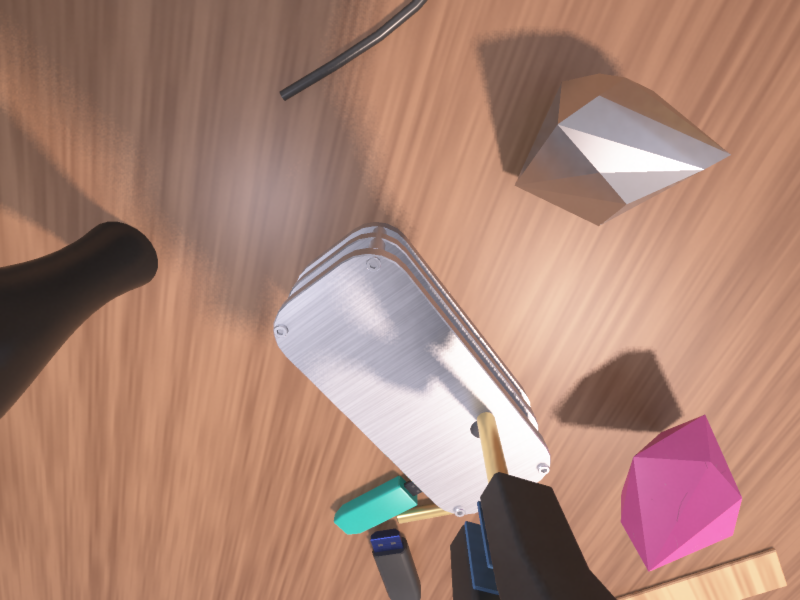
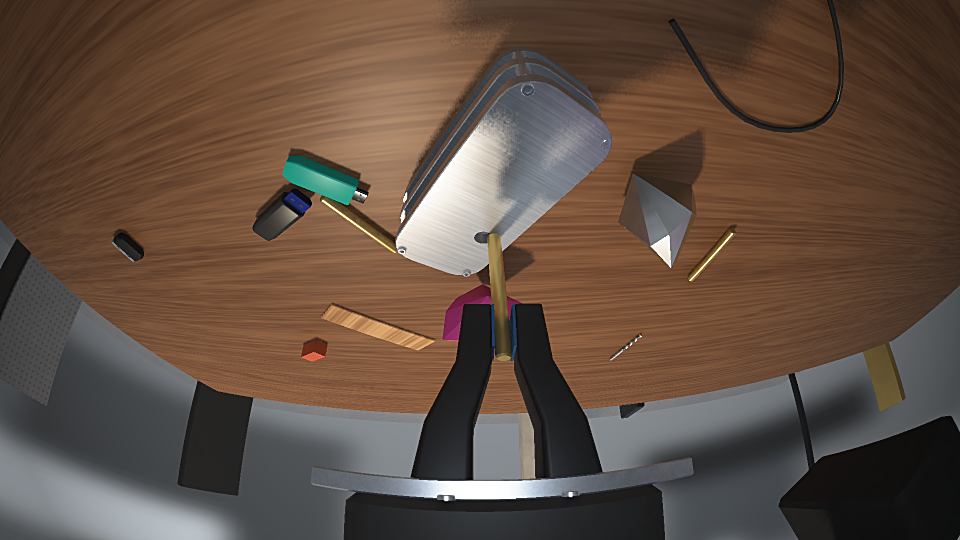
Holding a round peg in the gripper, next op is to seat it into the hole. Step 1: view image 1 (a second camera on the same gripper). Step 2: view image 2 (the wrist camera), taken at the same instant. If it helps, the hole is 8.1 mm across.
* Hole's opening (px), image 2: (483, 237)
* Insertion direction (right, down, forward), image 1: [0.00, -0.42, 0.91]
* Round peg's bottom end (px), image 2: (493, 236)
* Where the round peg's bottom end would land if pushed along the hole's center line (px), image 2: (493, 236)
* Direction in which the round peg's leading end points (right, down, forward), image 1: [0.03, -0.37, 0.93]
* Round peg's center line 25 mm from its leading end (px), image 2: (497, 283)
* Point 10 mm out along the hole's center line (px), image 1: (487, 451)
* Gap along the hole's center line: 0.3 mm

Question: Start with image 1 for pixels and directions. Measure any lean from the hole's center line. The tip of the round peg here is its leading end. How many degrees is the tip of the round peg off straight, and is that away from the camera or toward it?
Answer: 3.6°, away from the camera
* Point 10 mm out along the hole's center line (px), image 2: (483, 256)

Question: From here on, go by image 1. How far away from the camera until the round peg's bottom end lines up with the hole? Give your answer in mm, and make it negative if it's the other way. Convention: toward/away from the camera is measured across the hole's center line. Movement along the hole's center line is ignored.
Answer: +4.2

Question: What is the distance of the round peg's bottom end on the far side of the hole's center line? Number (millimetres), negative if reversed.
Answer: -4.2

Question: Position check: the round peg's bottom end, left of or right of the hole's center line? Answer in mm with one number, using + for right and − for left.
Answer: +1.8
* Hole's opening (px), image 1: (482, 428)
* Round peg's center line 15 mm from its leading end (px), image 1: (492, 450)
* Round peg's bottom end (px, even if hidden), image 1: (485, 418)
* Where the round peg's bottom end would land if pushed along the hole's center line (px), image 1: (485, 417)
